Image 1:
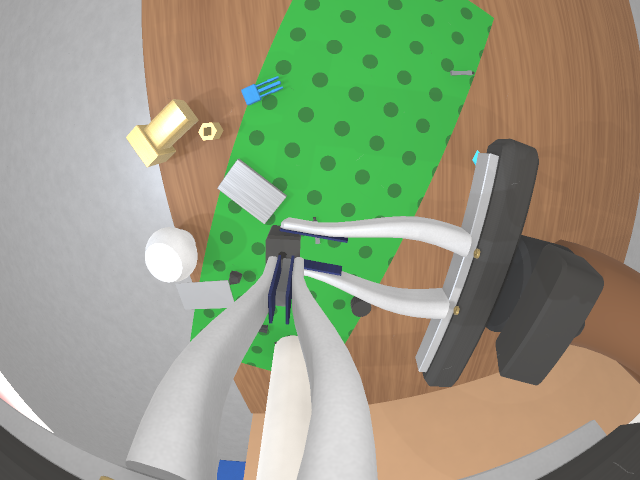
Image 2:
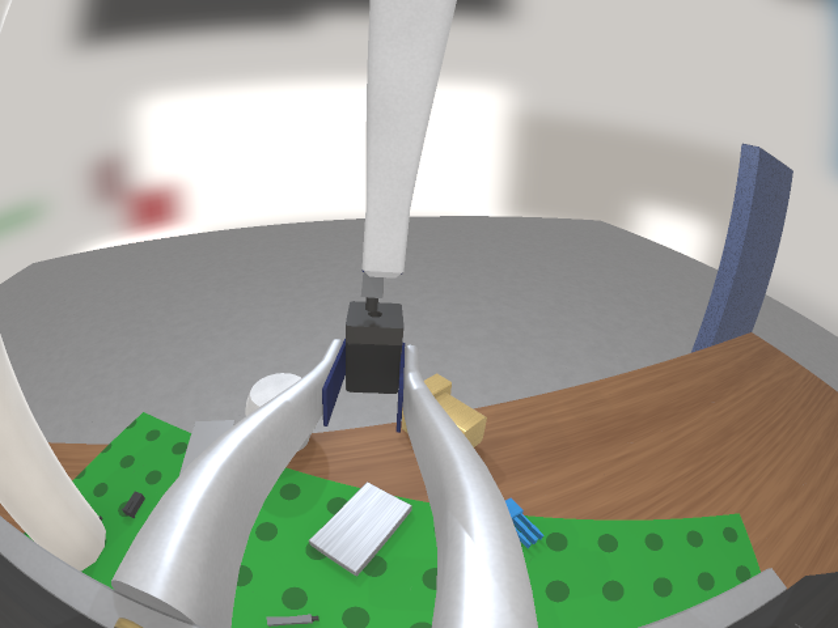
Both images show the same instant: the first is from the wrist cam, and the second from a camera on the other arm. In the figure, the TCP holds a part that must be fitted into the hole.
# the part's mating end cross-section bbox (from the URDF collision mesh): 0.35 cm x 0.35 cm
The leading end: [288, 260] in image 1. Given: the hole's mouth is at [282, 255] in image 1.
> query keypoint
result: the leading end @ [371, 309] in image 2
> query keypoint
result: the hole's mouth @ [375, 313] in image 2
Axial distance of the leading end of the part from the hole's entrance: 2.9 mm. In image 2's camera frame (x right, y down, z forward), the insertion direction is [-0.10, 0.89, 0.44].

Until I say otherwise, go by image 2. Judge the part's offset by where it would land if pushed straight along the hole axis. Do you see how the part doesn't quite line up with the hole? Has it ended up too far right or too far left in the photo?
It's ended up too far left.
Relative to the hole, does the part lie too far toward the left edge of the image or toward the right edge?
It lies too far toward the left edge.
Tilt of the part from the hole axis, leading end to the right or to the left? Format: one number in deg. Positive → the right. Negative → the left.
-1
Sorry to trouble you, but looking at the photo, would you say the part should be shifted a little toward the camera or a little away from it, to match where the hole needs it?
away
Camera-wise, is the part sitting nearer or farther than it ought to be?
nearer
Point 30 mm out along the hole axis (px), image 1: [276, 285]
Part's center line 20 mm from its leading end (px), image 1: [285, 279]
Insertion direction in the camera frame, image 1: [-0.05, -0.32, 0.95]
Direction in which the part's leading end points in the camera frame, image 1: [-0.04, -0.31, 0.95]
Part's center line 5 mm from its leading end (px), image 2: [372, 293]
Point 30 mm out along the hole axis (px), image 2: [381, 214]
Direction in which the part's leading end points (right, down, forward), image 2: [-0.11, 0.90, 0.43]
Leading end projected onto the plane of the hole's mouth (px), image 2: [371, 318]
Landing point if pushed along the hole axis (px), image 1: [288, 258]
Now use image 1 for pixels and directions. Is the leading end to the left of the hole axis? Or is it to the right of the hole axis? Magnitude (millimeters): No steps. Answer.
3 mm right
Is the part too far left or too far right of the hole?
right
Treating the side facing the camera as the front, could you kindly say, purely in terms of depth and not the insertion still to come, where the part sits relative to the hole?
Behind it
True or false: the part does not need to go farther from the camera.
True
